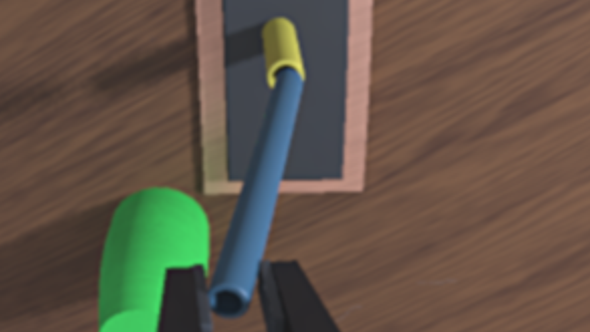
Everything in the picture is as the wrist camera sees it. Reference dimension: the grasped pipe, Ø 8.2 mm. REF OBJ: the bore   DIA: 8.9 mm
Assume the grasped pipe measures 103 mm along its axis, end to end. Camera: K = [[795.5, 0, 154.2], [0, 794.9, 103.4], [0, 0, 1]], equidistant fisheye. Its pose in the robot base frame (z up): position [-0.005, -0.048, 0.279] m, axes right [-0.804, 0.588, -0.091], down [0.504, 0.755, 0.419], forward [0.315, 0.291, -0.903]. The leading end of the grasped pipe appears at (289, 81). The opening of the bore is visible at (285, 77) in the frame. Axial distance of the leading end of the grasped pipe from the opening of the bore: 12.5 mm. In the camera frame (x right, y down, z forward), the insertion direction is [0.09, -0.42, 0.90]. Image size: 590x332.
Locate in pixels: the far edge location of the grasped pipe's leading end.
(291, 94)
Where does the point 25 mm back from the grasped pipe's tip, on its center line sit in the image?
(279, 118)
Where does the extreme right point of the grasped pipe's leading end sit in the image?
(302, 80)
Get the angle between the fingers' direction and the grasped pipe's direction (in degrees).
16
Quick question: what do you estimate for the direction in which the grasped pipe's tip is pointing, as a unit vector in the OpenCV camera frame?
[0.25, -0.41, 0.87]
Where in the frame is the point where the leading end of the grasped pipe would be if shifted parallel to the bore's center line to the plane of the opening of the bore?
(286, 65)
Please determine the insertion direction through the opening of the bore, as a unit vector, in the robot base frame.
[0.00, 0.00, -1.00]
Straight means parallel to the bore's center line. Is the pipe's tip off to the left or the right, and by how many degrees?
The right, 9°
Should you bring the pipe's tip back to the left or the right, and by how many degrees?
The left, 9°
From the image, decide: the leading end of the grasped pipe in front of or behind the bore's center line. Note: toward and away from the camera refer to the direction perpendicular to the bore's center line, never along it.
in front
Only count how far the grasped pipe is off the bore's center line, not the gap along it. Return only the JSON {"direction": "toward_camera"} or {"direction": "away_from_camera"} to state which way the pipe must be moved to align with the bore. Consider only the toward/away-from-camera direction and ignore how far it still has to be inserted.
{"direction": "away_from_camera"}
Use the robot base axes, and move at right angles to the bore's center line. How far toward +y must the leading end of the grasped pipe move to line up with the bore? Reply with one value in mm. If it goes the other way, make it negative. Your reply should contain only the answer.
+3
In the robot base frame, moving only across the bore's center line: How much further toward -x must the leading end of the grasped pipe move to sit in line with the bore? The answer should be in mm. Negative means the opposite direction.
-2
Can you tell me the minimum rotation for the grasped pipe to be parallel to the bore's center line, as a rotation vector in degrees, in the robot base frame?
[-5, -8, 0]
